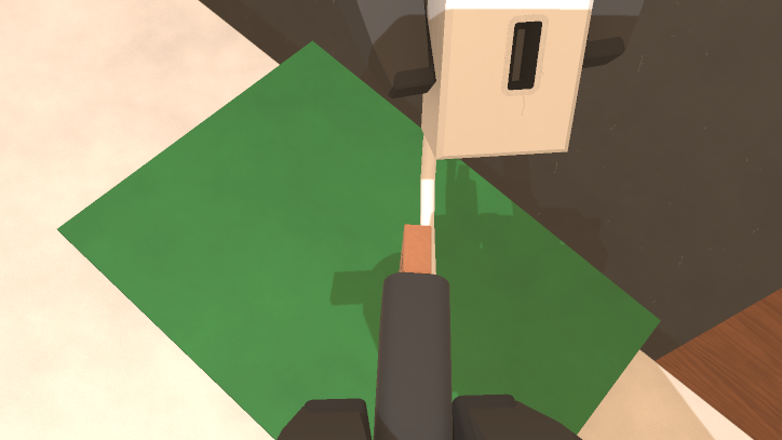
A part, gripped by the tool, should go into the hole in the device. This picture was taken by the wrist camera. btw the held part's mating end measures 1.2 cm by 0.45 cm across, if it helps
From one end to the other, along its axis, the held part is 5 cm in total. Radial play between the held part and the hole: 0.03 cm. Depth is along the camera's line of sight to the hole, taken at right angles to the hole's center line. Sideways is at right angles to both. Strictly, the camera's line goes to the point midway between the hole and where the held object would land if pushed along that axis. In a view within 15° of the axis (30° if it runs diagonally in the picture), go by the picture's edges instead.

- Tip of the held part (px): (414,248)
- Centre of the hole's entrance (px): (524,56)
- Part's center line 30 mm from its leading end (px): (411,395)
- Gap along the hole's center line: 28.5 mm
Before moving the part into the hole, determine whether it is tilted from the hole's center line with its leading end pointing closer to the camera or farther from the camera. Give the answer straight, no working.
Closer
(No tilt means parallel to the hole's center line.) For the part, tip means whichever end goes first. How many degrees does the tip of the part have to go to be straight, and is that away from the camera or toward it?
9.2°, away from the camera
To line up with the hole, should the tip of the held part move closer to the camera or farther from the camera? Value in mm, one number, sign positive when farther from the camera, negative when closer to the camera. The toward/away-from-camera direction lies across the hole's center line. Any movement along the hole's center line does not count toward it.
-7.3
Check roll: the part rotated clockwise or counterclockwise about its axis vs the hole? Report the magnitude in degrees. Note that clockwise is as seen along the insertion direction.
Clockwise, 1.6°
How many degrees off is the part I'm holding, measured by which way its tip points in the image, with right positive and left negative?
16.3°
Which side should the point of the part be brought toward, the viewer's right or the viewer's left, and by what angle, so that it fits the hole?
The viewer's left, 16.3°
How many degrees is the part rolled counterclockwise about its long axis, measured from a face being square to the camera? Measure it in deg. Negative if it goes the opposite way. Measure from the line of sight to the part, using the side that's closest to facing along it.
-4.4
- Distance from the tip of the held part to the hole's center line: 33.8 mm
